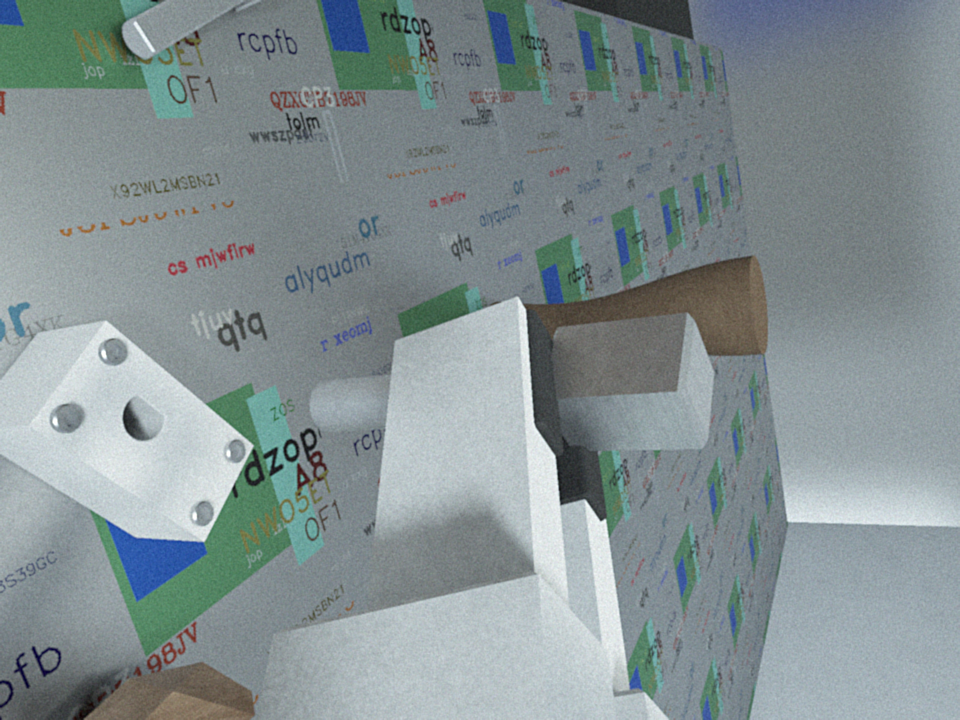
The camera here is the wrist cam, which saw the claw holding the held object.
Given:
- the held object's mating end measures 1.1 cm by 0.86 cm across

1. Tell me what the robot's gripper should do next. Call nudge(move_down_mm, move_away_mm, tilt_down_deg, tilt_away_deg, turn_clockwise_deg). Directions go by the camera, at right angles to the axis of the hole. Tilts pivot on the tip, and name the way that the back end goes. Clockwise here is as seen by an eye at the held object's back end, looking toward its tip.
nudge(0.0, 0.0, 0, 0, 0)
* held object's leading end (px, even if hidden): [326, 405]
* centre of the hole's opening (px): [144, 417]
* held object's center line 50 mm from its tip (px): [539, 391]
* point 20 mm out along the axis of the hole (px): [197, 414]
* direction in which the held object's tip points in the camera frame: [-0.86, 0.08, 0.50]
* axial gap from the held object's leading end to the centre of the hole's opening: 60.6 mm
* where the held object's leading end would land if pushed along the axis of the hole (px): [144, 417]
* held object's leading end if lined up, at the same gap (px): [326, 405]
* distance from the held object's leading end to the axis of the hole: 0.0 mm
